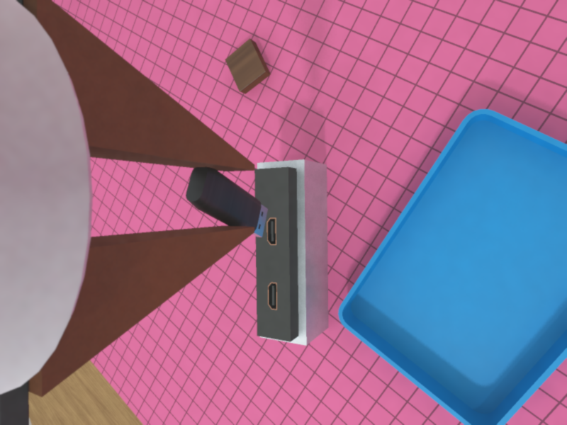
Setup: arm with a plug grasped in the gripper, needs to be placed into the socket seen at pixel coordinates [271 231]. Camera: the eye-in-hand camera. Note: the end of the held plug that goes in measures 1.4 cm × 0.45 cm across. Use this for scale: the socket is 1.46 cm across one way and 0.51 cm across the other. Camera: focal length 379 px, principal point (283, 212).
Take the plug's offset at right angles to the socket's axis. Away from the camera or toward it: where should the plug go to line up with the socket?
Away from it

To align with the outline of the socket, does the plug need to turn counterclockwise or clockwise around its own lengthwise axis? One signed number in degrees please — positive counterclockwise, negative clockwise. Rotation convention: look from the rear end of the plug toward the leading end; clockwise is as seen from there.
2

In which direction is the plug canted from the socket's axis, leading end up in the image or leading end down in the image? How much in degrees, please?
21° down

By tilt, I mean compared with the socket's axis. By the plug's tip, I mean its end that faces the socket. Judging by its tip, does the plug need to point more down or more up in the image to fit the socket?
up
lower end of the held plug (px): (261, 222)
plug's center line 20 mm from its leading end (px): (238, 208)
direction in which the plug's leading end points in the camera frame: [0.45, 0.33, 0.83]
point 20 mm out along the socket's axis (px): (252, 234)
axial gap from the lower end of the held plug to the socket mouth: 32 mm
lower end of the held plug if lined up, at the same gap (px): (238, 235)
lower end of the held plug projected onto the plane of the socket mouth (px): (291, 219)
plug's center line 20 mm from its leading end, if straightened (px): (236, 225)
